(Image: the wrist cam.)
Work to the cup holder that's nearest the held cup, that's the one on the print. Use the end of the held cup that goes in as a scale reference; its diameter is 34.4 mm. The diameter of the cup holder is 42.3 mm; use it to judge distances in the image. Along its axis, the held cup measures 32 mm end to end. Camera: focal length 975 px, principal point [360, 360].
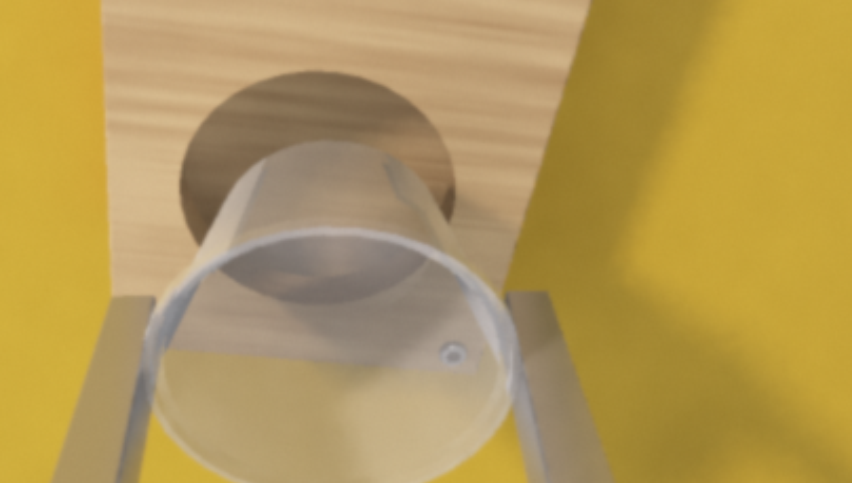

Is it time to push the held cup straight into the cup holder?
No. Move the held cup 6 mm toward the camera. Then push it straight in.
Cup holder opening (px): [318, 199]
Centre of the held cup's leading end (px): [330, 237]
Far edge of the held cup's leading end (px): [330, 321]
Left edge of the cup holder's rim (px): [180, 199]
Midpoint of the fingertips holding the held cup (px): [331, 319]
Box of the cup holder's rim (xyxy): [180, 70, 455, 304]
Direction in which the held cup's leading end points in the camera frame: [-0.03, -0.68, 0.73]
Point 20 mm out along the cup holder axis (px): [318, 280]
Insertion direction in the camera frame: [-0.03, -0.68, 0.73]
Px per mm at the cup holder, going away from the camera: 5.5
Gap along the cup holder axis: 2 mm
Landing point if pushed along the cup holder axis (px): [330, 230]
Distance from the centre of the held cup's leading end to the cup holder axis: 6 mm
